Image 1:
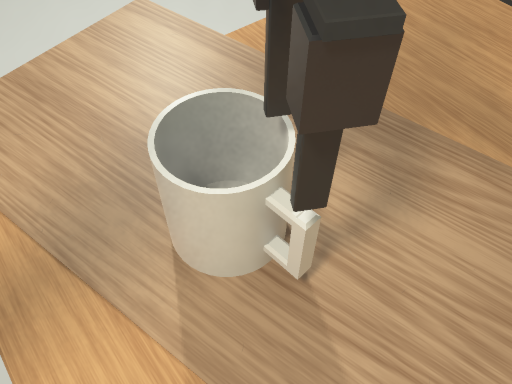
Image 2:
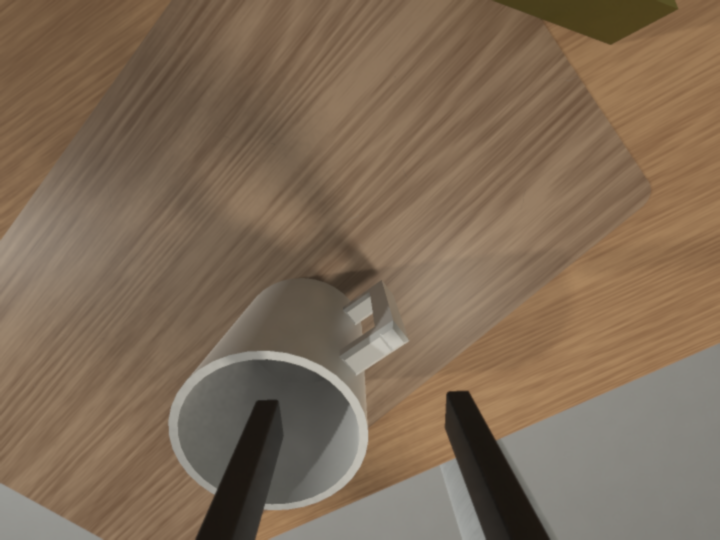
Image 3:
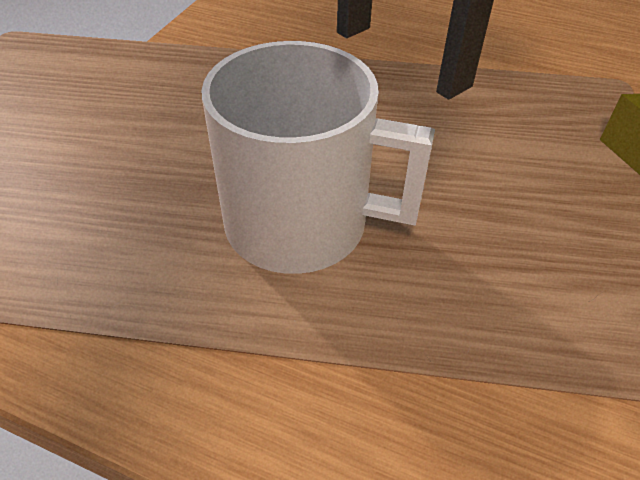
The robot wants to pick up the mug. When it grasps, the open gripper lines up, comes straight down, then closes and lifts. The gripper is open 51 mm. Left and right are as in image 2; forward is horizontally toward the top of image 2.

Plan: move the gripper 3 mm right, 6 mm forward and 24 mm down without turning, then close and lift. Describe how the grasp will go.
A finger hits the mug on the way in.
